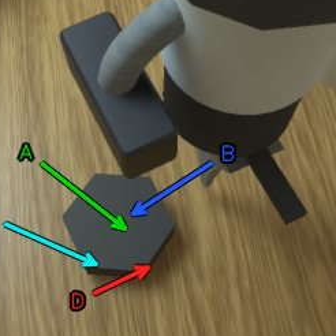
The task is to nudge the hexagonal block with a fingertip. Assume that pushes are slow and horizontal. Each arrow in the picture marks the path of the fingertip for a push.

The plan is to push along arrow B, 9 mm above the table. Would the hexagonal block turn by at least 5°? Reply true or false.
false
